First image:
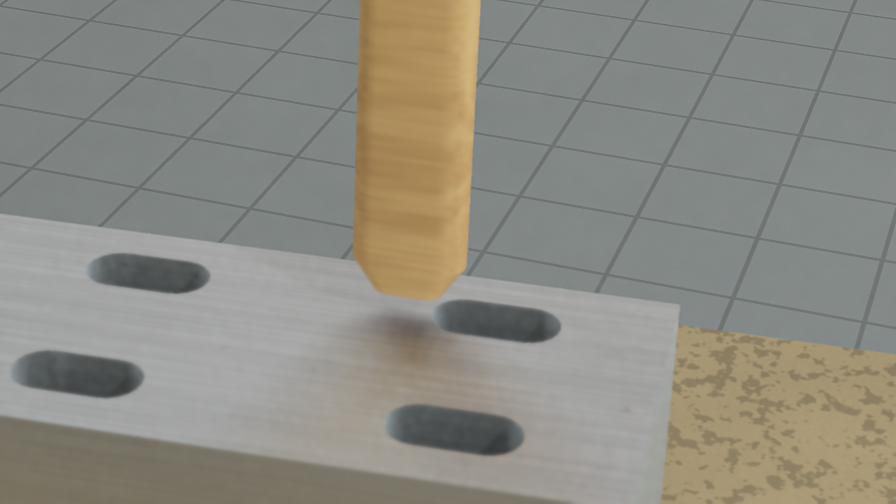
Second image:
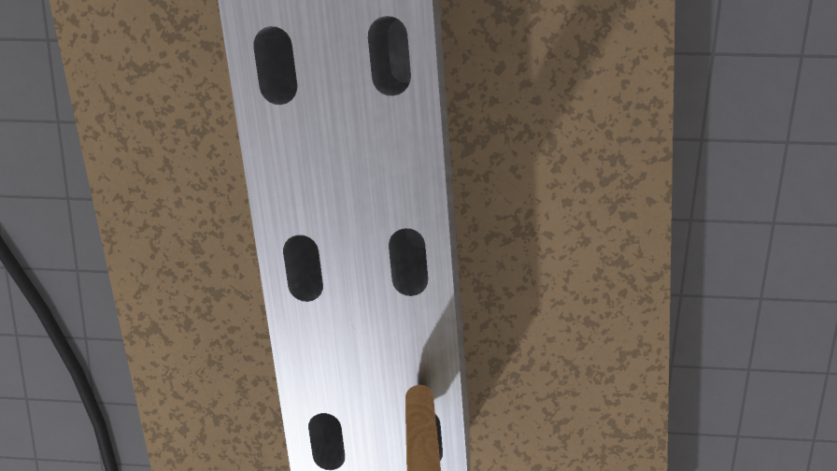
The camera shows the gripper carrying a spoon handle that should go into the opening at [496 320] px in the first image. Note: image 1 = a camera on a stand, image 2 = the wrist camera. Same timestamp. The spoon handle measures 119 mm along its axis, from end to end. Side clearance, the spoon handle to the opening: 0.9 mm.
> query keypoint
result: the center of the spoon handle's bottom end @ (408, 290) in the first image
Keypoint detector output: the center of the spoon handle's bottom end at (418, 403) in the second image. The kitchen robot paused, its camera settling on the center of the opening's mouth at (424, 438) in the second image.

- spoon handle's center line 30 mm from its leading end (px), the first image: (418, 46)
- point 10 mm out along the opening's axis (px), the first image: (499, 246)
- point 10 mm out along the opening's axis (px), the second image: (422, 464)
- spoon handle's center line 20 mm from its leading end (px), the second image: (422, 455)
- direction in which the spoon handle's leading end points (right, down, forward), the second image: [-0.03, -0.27, 0.96]
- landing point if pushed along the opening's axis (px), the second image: (419, 397)
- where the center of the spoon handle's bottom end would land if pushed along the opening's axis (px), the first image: (407, 310)
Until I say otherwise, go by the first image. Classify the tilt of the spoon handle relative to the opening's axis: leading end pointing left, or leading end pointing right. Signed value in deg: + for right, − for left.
-1
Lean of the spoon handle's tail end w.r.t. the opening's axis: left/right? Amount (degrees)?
right, 1 degree
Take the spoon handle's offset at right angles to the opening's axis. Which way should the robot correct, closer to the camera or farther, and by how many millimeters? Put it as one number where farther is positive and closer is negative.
-1.8 mm
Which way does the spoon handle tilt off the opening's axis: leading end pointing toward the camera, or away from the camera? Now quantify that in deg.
toward, 6 degrees
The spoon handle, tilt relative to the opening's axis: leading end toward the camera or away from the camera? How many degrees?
toward, 6 degrees
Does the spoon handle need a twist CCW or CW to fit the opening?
It needs a 4° twist CCW.
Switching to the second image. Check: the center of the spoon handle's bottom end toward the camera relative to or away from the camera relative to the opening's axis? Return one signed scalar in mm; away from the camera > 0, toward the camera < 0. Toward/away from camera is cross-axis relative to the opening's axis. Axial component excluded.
-10.3
